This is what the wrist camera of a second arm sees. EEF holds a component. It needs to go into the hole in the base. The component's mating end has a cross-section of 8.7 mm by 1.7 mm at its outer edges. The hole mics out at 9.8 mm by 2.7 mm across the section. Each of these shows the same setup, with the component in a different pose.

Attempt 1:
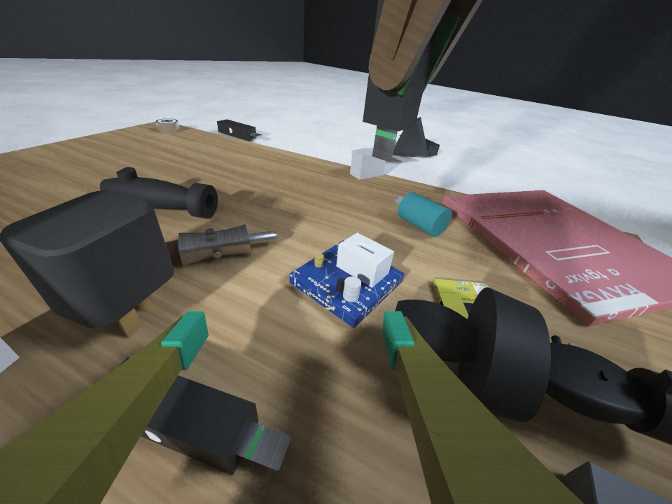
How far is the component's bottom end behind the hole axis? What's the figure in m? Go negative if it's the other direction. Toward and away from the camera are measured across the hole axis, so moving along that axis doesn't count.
0.0000
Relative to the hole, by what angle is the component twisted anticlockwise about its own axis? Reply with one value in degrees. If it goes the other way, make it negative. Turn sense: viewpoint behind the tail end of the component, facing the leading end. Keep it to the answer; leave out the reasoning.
0
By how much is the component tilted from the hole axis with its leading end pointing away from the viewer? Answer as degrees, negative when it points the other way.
0
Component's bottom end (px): (382, 159)
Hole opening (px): (366, 247)
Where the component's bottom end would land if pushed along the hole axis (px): (366, 247)

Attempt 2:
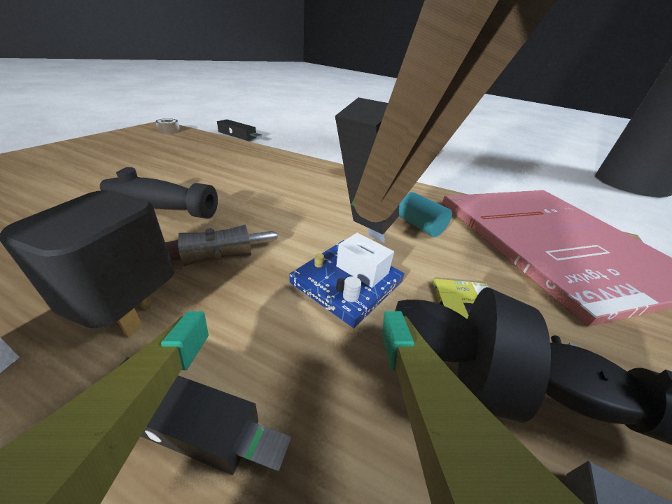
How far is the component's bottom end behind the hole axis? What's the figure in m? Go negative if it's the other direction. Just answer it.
-0.0018
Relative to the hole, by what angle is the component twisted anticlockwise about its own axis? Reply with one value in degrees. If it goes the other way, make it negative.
0
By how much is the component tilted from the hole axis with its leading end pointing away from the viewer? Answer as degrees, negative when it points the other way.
18
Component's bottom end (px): (377, 238)
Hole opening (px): (366, 247)
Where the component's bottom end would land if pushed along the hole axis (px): (374, 251)

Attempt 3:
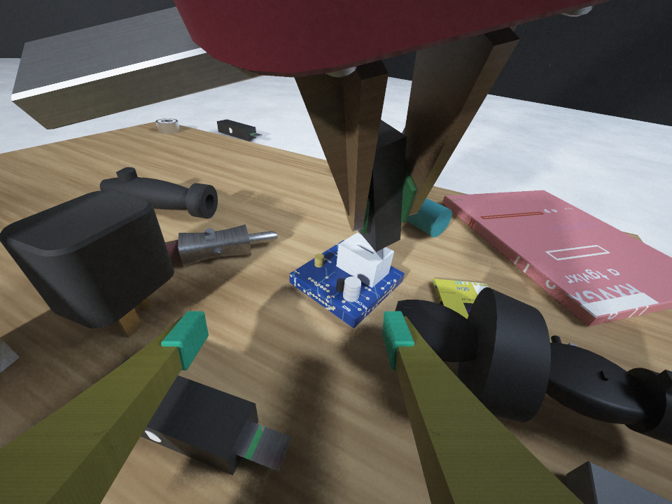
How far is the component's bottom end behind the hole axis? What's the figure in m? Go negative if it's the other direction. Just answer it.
-0.0037
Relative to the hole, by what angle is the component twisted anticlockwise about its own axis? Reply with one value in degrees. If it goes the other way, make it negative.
-22
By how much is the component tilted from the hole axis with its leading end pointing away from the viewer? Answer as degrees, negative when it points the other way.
16
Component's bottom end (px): (378, 253)
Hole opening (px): (366, 247)
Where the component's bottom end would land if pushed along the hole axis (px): (378, 254)

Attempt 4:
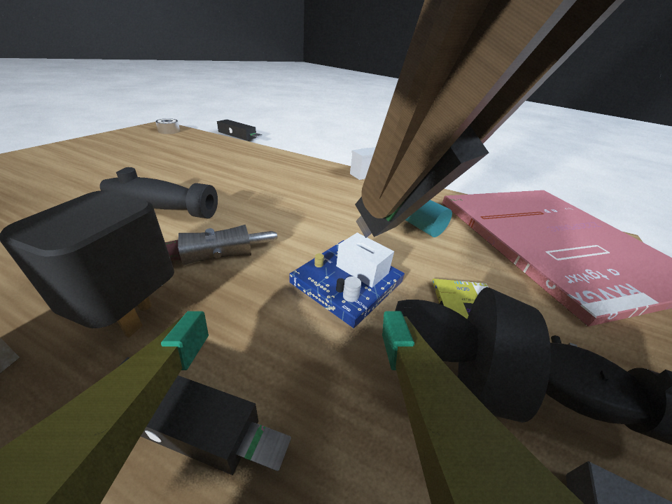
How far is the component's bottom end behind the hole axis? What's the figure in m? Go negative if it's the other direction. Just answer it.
-0.0056
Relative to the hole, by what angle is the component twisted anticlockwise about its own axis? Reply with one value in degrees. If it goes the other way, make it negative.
-12
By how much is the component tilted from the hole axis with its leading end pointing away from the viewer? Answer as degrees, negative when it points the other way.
28
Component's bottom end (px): (362, 229)
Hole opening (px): (366, 247)
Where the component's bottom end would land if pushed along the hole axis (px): (358, 253)

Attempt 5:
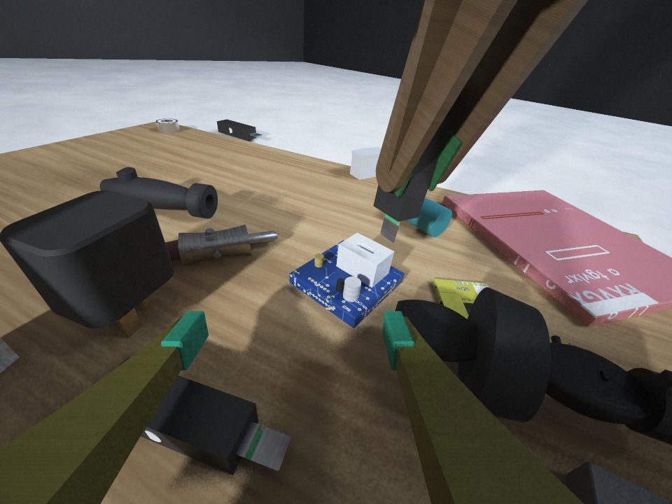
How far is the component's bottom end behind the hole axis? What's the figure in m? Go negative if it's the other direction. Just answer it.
-0.0040
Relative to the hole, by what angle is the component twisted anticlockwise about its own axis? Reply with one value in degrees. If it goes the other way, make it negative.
-16
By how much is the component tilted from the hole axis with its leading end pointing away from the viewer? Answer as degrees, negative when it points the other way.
-5
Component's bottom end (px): (388, 237)
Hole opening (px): (366, 247)
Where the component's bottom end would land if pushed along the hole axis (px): (383, 256)
